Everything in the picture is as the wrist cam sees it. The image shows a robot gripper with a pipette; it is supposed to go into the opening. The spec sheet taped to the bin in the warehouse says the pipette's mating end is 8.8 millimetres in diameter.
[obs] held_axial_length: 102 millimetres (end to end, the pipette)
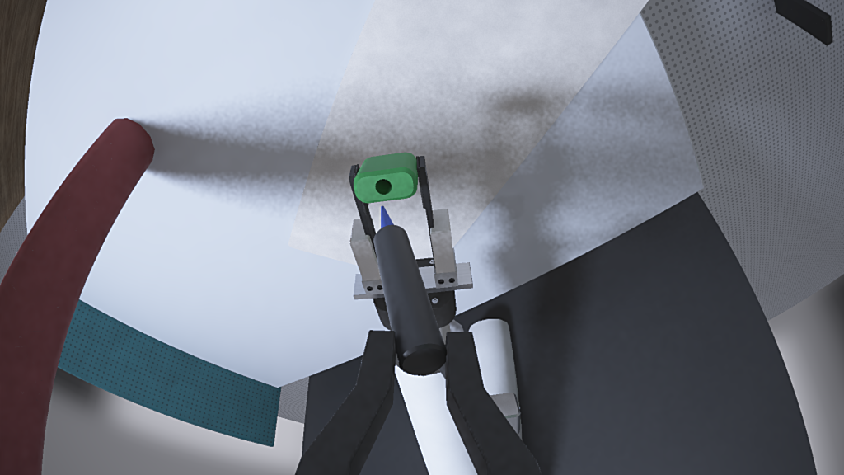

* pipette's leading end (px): [382, 207]
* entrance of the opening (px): [383, 186]
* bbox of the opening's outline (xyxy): [375, 178, 391, 194]
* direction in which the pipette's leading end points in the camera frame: [-0.22, -0.54, 0.81]
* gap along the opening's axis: 20.4 mm
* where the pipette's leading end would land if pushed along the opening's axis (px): [386, 192]
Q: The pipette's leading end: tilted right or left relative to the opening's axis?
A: left
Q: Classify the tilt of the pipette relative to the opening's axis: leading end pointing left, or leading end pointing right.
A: left
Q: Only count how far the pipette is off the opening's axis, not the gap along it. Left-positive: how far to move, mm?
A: 2.3 mm
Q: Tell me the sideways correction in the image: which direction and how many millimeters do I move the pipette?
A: Left, 2.3 mm
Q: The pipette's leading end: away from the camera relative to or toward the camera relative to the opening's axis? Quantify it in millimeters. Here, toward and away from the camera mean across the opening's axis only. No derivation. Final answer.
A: 3.0 mm away
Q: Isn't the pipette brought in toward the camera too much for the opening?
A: No
